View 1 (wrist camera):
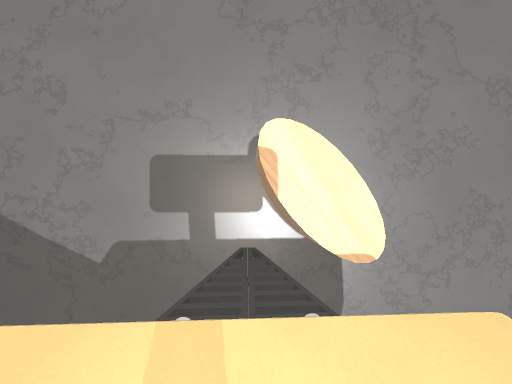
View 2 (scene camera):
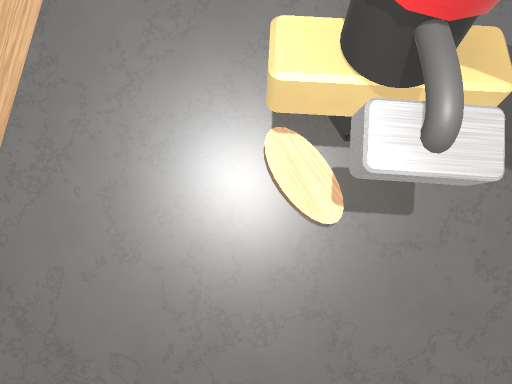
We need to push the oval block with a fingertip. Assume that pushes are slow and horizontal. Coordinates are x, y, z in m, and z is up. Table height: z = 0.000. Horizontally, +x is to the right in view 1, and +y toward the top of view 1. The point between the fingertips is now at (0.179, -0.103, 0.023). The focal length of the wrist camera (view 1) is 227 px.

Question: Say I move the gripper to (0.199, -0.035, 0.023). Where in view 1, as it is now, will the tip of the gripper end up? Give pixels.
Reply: (283, 128)

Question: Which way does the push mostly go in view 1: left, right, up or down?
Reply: up

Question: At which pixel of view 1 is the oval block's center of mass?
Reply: (310, 192)

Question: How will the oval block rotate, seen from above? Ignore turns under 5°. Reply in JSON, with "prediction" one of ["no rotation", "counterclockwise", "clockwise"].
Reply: {"prediction": "clockwise"}

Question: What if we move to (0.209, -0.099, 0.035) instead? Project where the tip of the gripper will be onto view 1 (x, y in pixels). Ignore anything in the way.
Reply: (308, 248)

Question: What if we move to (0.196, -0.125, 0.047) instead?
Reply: (286, 313)

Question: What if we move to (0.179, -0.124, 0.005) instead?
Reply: (247, 279)
